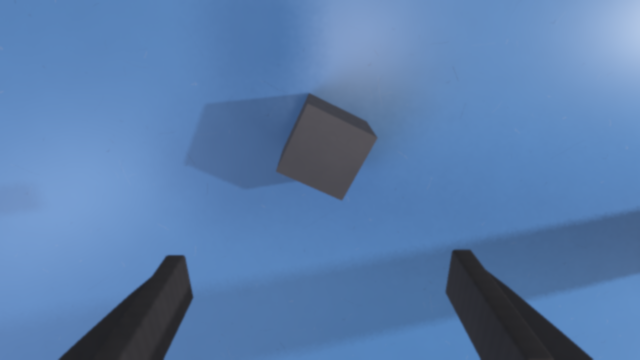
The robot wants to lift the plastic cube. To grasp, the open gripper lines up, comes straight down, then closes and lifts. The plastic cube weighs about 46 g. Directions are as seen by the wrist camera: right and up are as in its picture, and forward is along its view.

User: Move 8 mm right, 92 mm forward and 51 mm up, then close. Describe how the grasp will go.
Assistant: It's held firmly, and lifts cleanly.
